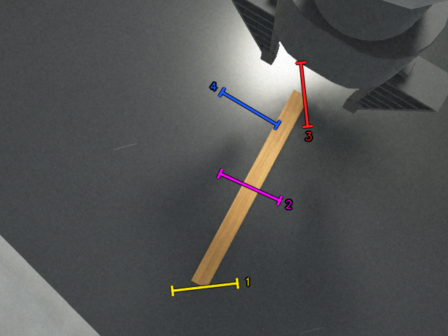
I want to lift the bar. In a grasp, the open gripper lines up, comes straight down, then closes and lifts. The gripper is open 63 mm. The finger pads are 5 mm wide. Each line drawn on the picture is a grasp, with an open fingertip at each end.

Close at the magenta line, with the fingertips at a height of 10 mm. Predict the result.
It's held firmly, and lifts cleanly.
